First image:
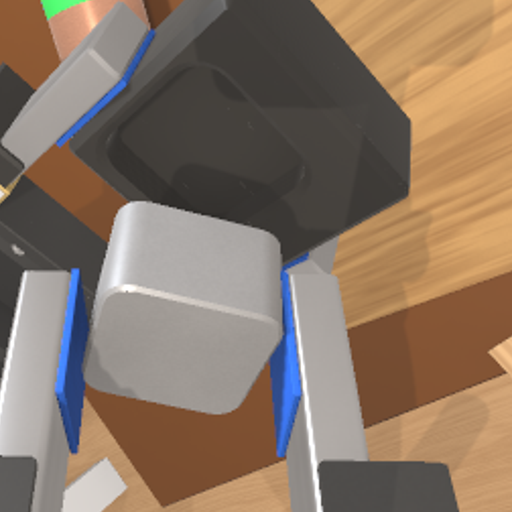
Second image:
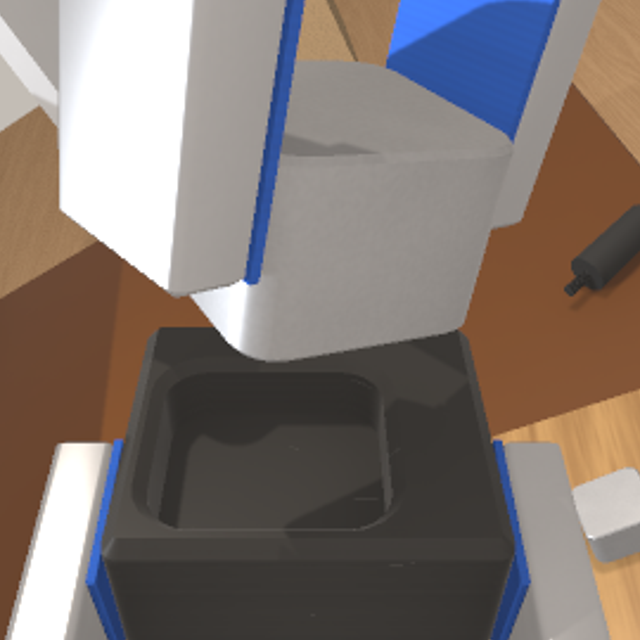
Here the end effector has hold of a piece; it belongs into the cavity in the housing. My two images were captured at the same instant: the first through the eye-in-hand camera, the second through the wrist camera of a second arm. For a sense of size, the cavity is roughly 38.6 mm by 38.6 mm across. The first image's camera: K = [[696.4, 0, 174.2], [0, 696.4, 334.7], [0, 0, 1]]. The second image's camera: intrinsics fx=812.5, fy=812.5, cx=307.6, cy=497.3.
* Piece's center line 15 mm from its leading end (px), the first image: (179, 324)
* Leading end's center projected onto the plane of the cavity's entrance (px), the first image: (211, 187)

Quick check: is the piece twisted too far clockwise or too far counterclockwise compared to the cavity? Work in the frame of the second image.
counterclockwise

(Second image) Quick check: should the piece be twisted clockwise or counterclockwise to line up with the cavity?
clockwise
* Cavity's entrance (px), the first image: (200, 166)

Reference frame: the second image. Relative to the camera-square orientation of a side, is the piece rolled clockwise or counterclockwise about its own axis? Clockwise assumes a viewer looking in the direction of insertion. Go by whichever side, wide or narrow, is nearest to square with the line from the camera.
Counterclockwise
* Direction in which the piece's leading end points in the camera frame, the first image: [0.07, -0.78, 0.63]
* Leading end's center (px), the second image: (307, 285)
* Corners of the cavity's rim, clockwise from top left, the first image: (91, 154), (199, 55), (317, 178), (202, 251)
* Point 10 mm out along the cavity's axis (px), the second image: (269, 386)
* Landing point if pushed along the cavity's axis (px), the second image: (307, 444)
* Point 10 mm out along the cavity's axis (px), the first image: (191, 192)
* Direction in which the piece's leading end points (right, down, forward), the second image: [-0.13, 0.75, 0.65]
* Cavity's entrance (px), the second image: (271, 434)
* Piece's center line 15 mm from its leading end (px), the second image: (322, 175)

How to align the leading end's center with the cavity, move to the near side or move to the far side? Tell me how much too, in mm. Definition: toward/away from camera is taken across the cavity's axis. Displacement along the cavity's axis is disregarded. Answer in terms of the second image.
2.6 mm to the far side

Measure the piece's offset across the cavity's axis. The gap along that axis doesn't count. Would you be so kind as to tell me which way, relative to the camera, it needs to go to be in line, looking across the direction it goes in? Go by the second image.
Away from the camera
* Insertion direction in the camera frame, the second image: [0.00, 0.69, 0.72]

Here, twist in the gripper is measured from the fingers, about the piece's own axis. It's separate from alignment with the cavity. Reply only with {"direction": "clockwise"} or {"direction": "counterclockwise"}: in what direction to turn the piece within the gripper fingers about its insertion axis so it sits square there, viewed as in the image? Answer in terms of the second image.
{"direction": "counterclockwise"}
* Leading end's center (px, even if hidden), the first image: (184, 271)
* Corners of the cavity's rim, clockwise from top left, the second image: (168, 363), (380, 363), (396, 521), (137, 521)

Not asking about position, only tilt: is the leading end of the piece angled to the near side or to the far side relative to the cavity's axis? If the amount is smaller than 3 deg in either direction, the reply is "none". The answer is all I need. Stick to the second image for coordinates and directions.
Near side

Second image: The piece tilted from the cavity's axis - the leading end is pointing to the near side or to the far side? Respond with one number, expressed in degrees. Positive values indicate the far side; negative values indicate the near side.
-5
